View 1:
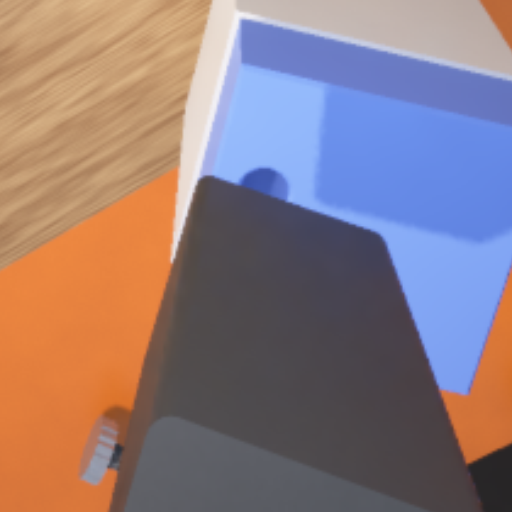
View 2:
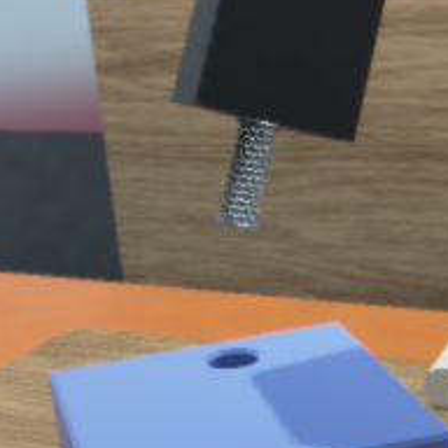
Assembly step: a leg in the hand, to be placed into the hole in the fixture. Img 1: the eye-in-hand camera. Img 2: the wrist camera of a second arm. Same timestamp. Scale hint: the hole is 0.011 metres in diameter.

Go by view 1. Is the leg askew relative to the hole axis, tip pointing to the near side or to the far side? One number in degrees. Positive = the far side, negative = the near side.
22
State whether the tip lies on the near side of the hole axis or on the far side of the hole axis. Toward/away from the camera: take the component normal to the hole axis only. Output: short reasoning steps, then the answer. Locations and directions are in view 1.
View 1: tip at (264, 265), hole at (264, 193)
View 2: tip at (235, 225), hole at (232, 358)
Let g be the gap along the axis, d the offset away from view 1's camera, and s the offset to the right in view 1
s ≈ -0.8 mm
In view 1 it looks 12.6 mm out along the axis: 0.56 g + 0.83 d = 12.6
In view 2 it looks 27.8 mm out along the axis: 0.94 g - 0.16 d - 0.3 s = 27.8
Solving: g = 28.6 mm, d = -4.1 mm
Final answer: near side
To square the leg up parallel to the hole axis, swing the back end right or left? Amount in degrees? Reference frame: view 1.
0°
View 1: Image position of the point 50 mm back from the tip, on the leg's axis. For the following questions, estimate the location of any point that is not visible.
(267, 378)
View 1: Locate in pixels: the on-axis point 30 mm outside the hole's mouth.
(270, 290)
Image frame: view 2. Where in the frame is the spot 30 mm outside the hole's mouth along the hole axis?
(218, 223)
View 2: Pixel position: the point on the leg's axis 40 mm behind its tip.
(279, 32)
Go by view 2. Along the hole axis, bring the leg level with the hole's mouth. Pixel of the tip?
(247, 352)
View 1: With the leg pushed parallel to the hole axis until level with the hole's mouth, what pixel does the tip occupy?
(259, 175)
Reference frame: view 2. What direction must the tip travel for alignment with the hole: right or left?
left
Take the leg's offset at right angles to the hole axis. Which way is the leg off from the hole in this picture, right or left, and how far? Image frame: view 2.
Right, 3.3 mm
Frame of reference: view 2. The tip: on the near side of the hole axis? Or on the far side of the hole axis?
far side
